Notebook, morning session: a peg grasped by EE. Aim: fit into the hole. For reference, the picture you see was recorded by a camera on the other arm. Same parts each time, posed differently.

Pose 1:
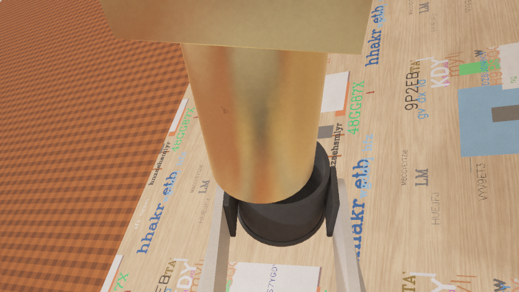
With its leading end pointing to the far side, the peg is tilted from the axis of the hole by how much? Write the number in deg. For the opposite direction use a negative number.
-1
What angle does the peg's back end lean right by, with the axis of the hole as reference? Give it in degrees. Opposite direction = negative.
+1
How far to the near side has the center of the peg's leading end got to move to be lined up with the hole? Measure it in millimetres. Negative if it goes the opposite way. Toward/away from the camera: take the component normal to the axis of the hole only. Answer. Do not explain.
-12
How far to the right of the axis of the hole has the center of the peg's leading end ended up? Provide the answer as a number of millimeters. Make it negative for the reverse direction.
-6
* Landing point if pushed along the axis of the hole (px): (265, 194)

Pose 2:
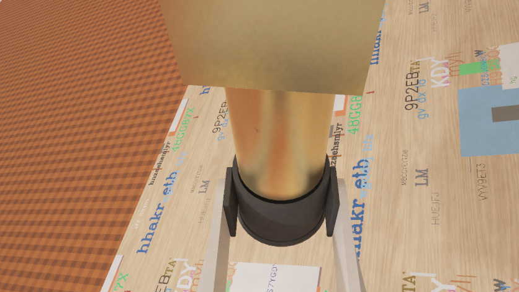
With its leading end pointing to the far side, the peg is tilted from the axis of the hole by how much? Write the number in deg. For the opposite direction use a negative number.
0
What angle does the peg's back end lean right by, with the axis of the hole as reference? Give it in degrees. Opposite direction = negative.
0
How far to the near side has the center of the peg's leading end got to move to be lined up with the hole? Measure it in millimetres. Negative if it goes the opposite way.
0
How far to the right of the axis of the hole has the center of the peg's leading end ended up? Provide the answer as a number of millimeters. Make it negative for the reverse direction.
0
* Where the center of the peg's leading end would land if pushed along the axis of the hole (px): (281, 165)

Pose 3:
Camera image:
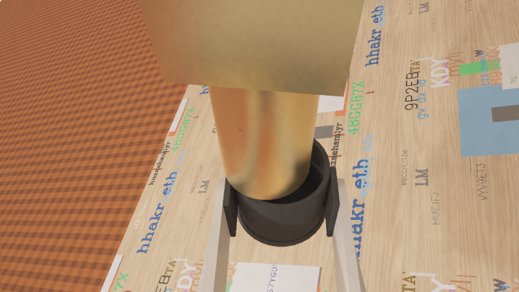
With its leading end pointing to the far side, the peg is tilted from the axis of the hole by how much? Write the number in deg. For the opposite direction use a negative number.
0
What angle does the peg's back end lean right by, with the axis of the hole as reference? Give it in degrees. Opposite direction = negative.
+1
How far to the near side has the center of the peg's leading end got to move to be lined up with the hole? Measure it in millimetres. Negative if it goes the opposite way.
0
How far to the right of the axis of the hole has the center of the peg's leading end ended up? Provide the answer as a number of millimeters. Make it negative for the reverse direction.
-5
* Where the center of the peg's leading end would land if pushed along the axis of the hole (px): (266, 165)

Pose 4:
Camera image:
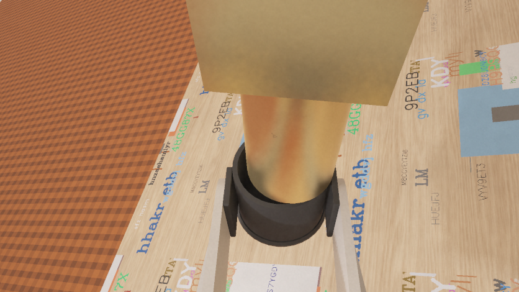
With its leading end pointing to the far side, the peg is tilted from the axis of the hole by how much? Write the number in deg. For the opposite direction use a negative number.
+1
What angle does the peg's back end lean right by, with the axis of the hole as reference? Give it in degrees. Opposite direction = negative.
+2
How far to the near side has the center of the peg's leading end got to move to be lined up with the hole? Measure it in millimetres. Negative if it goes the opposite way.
-1
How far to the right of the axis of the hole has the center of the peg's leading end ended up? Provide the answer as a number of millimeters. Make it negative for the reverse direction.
+3
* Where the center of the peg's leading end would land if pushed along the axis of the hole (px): (290, 168)

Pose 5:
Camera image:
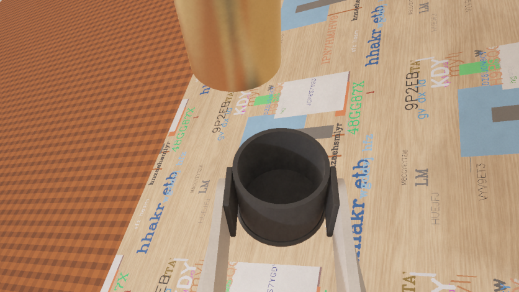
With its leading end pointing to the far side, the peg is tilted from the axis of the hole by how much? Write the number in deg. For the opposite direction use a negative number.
0
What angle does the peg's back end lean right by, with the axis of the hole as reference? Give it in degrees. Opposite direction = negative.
0
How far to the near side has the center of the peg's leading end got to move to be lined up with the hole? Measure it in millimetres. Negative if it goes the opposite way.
+26
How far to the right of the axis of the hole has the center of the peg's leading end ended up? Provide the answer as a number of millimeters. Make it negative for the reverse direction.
-13
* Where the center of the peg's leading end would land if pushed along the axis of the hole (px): (243, 113)

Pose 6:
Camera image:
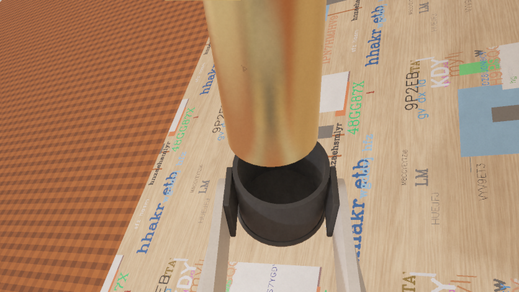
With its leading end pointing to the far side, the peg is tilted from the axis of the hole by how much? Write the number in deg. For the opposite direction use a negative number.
-8
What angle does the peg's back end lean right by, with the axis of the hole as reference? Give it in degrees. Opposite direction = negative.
-1
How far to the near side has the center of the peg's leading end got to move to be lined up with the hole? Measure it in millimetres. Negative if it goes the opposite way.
+4
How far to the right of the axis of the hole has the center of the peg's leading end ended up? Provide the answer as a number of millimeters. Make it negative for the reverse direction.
-3
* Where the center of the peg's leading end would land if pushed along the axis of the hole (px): (273, 156)

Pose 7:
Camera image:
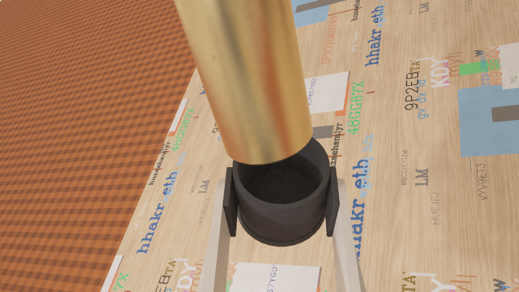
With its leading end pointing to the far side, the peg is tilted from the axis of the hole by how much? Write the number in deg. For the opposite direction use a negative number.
-19
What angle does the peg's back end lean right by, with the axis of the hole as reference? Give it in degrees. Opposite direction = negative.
-10
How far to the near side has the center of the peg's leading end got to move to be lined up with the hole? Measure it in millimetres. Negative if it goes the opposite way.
+4
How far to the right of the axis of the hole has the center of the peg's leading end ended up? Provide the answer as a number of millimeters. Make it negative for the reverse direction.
-4
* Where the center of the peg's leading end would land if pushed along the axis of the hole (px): (270, 157)

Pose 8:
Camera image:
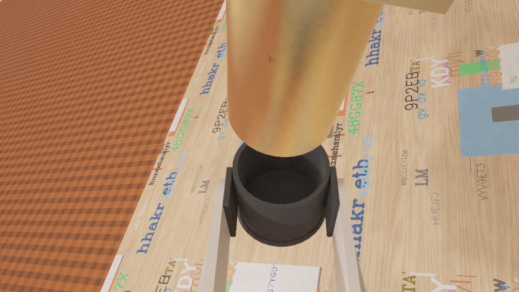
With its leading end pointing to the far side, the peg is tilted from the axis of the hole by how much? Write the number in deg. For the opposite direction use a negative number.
+7
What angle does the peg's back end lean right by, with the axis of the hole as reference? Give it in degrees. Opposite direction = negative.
+7
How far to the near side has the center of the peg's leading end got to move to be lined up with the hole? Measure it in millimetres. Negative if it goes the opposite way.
-2
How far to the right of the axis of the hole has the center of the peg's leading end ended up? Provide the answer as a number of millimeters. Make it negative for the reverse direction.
0
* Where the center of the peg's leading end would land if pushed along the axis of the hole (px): (281, 171)
